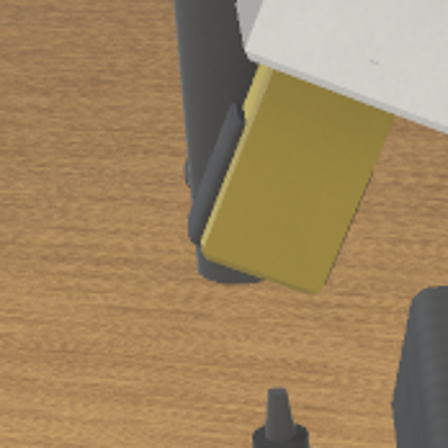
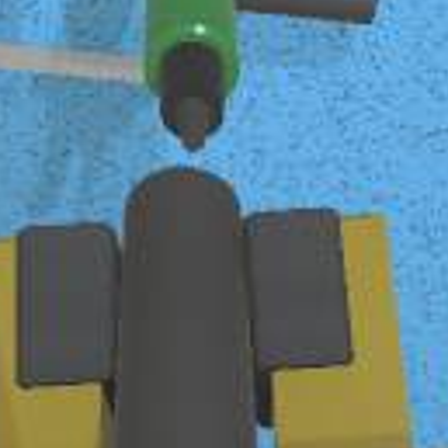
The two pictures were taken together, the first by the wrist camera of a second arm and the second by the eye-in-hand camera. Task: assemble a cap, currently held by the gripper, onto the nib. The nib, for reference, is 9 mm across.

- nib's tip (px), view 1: (277, 391)
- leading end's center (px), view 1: (244, 267)
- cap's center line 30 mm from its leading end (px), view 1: (227, 47)
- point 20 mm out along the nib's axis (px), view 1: (268, 257)
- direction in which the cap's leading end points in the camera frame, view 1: [0.07, 0.87, 0.49]
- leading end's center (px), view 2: (183, 214)
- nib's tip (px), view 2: (193, 143)
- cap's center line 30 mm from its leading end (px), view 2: (185, 408)
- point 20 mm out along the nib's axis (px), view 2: (195, 243)
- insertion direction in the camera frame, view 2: [-0.08, -0.68, 0.73]
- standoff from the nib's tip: 1.92 cm
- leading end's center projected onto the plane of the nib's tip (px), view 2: (182, 119)
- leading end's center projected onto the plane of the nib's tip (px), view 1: (253, 396)
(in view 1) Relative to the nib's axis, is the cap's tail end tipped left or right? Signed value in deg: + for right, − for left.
-0.2
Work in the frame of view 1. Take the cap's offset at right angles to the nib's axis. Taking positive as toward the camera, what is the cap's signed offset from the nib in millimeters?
+1.1 mm
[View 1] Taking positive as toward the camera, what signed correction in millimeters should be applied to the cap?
-1.1 mm
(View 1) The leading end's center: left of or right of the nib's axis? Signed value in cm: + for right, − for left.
-0.34
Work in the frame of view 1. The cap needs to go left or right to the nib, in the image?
Right
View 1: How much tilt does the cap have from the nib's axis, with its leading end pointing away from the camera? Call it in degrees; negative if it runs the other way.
0.0
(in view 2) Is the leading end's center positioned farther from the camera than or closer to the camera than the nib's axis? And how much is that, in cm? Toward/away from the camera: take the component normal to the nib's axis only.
closer, 0.34 cm
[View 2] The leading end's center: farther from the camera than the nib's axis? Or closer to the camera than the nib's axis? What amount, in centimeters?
closer, 0.34 cm
